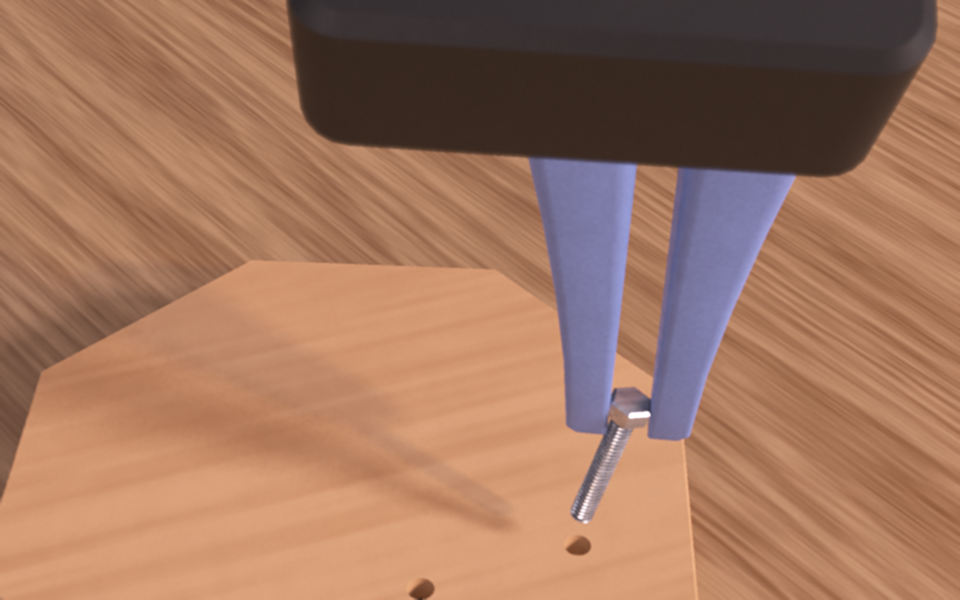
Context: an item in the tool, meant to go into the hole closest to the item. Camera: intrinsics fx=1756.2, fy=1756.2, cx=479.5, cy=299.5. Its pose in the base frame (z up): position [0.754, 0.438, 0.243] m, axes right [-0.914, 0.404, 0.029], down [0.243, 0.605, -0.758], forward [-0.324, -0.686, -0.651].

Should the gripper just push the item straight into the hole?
No. Tilt the item's tail end 13° left, pivoting on its tip. Shift the item 1 mm to the far side. Then push it straight in.
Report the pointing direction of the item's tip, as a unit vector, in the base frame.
[0.20, -0.11, -0.97]
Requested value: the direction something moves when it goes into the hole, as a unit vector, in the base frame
[0.00, 0.00, -1.00]
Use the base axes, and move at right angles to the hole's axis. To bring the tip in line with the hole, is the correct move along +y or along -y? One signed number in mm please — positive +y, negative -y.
-1
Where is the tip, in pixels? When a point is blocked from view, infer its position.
(580, 514)
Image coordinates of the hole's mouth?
(577, 545)
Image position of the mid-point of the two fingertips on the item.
(627, 428)
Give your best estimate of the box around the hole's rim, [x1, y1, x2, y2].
[563, 535, 591, 555]
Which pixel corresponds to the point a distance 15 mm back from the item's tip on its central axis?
(608, 453)
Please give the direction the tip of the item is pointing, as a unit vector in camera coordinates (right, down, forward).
[-0.25, 0.72, 0.64]
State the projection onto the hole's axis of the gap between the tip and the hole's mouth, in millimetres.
8
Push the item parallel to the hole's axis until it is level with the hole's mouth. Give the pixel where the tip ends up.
(577, 548)
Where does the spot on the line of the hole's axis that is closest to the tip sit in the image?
(580, 511)
